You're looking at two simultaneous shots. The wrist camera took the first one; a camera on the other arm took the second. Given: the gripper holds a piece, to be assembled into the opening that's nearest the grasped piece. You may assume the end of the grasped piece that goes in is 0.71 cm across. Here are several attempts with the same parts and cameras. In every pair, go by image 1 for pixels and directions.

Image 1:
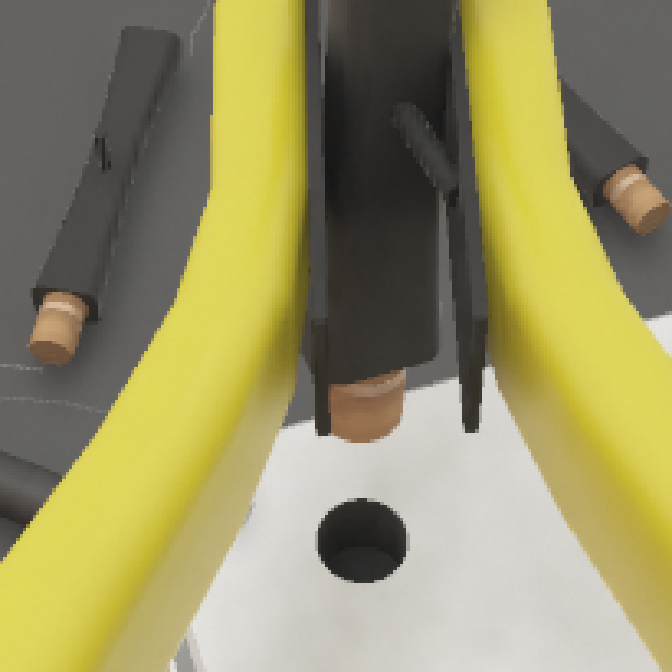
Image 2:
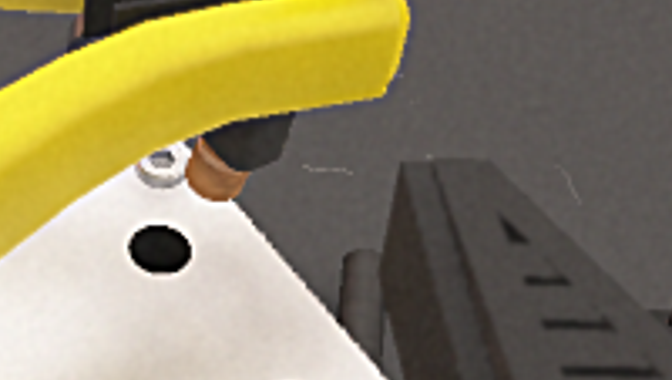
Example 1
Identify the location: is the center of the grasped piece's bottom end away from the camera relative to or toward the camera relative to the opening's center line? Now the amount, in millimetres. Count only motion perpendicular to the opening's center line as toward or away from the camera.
5.5 mm away
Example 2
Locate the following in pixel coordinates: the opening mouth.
[362, 540]
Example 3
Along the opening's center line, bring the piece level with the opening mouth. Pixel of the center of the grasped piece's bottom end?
[359, 481]
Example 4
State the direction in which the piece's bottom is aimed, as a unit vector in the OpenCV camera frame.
[-0.04, 0.78, 0.62]

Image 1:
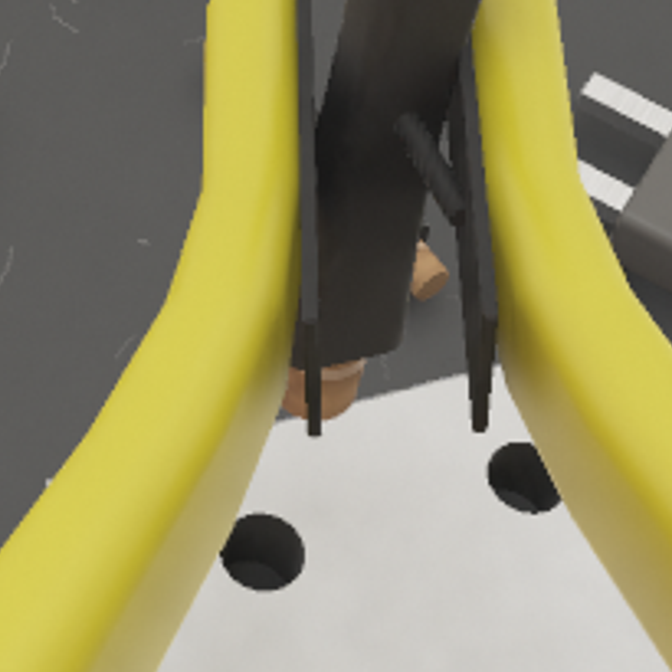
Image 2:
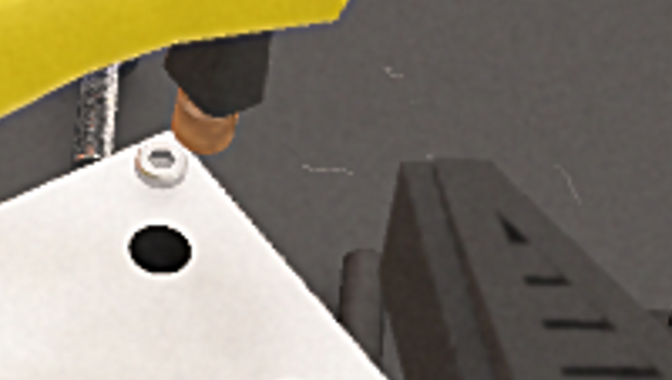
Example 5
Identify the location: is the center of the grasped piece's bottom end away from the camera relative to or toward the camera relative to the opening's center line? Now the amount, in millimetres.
2.9 mm away
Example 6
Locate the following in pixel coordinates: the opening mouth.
[262, 551]
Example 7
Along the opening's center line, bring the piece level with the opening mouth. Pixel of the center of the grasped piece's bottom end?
[274, 525]
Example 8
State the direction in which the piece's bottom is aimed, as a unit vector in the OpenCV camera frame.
[-0.15, 0.72, 0.67]

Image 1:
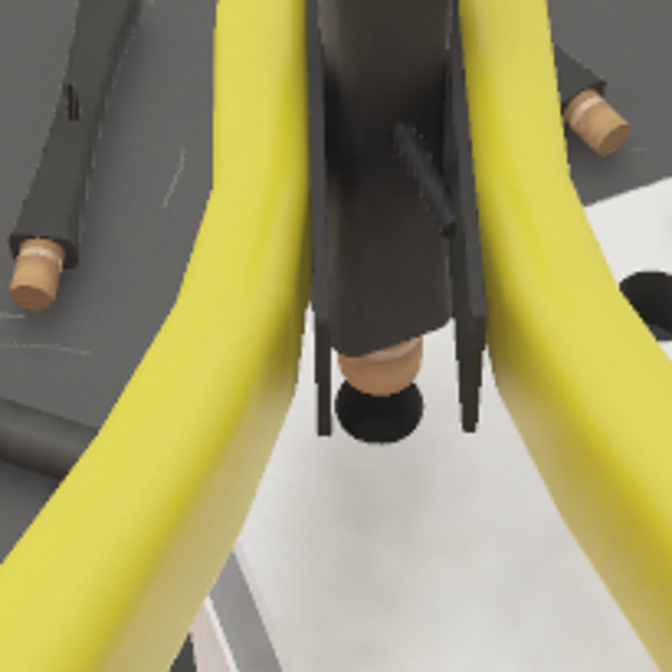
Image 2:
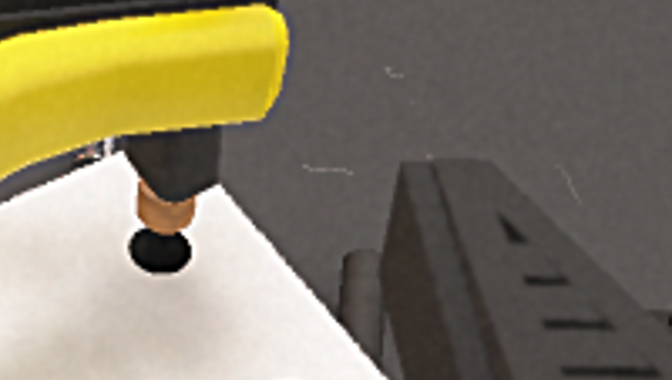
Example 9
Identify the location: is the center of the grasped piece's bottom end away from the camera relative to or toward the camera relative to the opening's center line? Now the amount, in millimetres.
0.0 mm
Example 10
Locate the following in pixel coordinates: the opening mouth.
[379, 405]
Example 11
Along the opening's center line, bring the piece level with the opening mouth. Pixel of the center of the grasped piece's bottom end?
[379, 405]
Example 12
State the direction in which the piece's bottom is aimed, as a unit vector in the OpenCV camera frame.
[0.02, 0.65, 0.76]
